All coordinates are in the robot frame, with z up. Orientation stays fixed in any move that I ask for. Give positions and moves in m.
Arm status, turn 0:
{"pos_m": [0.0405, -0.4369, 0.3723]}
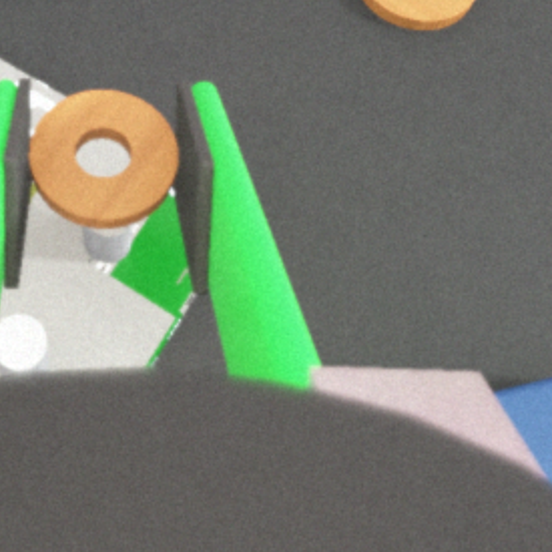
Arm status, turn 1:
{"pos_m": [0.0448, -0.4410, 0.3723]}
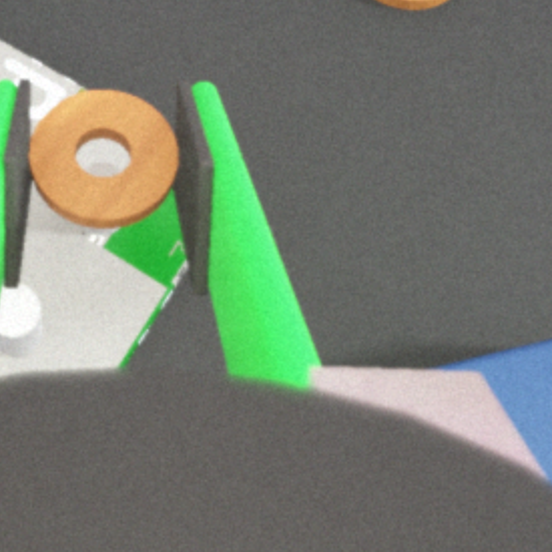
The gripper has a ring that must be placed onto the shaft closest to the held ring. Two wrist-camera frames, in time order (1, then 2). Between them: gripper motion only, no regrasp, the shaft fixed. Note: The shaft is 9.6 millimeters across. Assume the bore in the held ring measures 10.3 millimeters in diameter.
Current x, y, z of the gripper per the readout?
[0.0448, -0.4410, 0.3723]
